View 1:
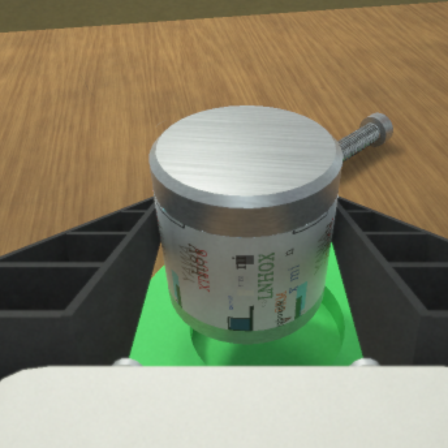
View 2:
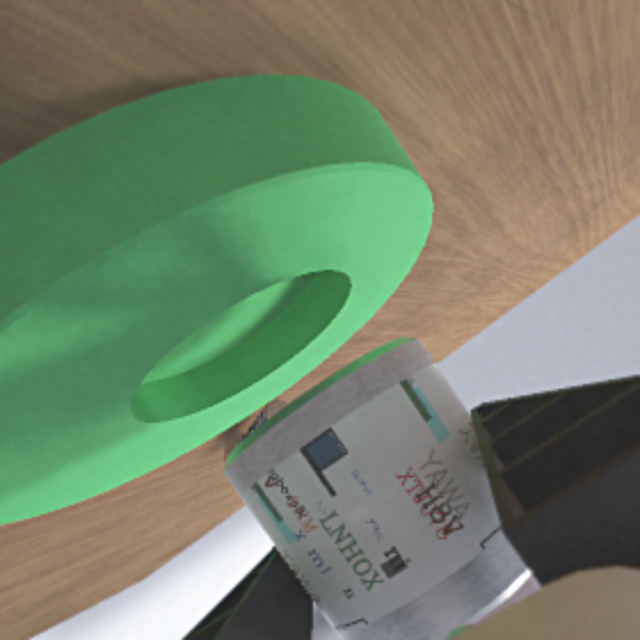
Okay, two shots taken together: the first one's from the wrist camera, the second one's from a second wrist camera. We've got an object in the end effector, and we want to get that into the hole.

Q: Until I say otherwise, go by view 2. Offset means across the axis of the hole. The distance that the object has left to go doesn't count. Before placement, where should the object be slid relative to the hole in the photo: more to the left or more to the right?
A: It should be slid more to the left.

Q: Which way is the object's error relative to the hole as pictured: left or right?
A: Right

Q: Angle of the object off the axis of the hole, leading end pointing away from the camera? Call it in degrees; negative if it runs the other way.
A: -3.0

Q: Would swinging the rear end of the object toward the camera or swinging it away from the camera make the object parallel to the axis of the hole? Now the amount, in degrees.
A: 3.0° toward

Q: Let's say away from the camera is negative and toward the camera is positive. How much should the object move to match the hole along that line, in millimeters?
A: -1.4 mm

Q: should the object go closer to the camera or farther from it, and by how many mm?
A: farther from the camera, 1.4 mm

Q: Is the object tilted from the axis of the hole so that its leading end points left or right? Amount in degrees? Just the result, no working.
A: 1.0° left

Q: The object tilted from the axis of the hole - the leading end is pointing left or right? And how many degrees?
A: 1.0° left
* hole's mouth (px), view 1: x=266, y=318
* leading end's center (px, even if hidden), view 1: x=246, y=284
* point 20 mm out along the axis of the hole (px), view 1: x=268, y=282
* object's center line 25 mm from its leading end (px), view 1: x=246, y=227
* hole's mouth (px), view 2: x=246, y=352
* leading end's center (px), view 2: x=318, y=401
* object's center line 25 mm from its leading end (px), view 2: x=382, y=494
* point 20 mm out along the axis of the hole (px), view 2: x=296, y=427
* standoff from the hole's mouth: 18.1 mm
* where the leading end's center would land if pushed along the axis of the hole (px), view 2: x=272, y=332
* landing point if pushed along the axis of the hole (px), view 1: x=246, y=317
